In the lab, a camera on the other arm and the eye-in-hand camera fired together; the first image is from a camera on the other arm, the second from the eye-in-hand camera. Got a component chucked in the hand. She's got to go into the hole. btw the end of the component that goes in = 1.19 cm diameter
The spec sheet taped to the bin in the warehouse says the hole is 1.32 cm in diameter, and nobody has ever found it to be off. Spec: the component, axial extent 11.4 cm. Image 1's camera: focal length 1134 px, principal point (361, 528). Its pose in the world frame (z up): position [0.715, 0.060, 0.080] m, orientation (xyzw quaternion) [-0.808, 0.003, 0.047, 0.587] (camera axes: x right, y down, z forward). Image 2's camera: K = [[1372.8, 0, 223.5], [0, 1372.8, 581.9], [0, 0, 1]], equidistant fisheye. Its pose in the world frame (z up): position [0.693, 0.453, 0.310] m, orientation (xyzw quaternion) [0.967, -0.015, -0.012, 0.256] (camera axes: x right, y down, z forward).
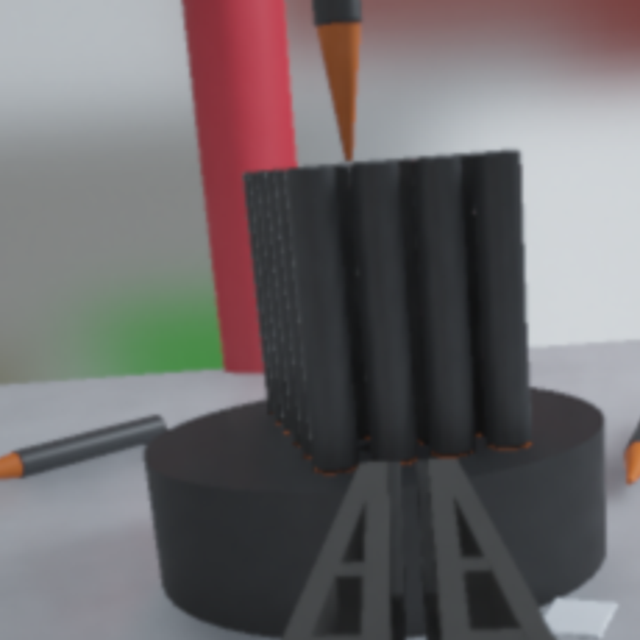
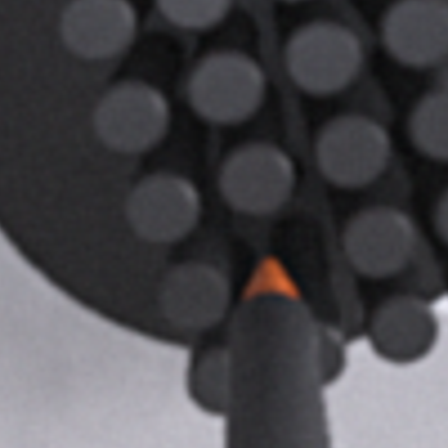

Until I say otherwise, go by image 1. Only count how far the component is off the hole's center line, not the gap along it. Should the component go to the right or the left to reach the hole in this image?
The right
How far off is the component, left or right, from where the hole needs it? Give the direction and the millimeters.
3 mm left
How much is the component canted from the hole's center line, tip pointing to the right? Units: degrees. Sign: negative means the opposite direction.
0.0
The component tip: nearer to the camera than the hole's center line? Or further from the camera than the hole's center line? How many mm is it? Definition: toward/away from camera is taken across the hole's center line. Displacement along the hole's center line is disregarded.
2 mm further
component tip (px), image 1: (349, 160)
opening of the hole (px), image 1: (380, 446)
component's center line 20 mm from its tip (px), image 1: (342, 82)
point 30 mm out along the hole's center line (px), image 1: (372, 344)
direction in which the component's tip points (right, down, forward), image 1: [0.08, 0.95, 0.31]
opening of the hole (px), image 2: (275, 172)
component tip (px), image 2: (268, 265)
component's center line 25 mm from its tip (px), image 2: (271, 310)
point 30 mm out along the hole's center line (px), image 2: (278, 203)
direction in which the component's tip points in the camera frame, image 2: [0.02, -0.49, 0.87]
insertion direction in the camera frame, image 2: [0.02, -0.49, 0.87]
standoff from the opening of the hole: 80 mm
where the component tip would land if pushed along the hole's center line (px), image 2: (263, 166)
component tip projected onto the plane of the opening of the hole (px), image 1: (371, 446)
